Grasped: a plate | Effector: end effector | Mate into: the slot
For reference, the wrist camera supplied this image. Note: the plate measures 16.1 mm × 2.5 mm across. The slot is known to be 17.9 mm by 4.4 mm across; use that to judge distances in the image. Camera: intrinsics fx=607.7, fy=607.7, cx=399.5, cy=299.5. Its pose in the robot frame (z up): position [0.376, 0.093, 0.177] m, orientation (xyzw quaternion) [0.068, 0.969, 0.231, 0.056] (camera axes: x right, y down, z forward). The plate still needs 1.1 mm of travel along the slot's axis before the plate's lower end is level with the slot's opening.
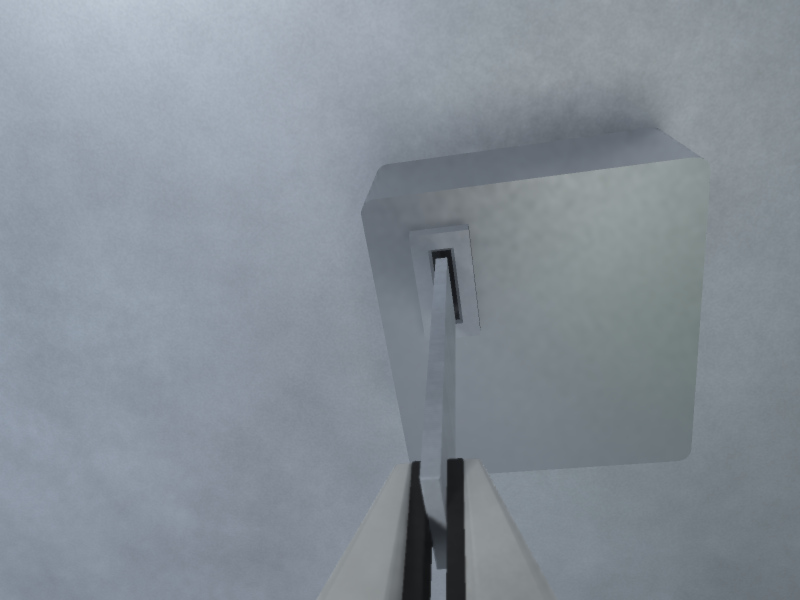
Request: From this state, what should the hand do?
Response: It's lined up and straight, so guide it straight in.
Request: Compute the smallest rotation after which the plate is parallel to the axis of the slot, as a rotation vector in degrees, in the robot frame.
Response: [0, 0, 0]
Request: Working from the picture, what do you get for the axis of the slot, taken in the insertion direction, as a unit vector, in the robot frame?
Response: [0.00, 0.00, -1.00]
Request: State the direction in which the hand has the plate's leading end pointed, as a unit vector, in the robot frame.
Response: [0.00, 0.00, -1.00]
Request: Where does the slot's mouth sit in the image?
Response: [446, 287]
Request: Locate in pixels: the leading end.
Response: [445, 290]
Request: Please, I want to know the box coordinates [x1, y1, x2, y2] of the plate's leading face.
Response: [435, 257, 455, 321]
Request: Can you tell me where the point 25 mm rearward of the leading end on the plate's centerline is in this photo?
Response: [444, 347]
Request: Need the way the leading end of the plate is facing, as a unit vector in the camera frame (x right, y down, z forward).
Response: [0.08, -0.45, 0.89]
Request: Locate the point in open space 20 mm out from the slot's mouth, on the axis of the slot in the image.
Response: [445, 331]
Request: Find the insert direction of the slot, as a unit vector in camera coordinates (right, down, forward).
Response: [0.08, -0.45, 0.89]
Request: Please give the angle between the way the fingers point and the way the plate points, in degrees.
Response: 2
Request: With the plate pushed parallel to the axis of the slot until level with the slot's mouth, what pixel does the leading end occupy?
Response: [445, 288]
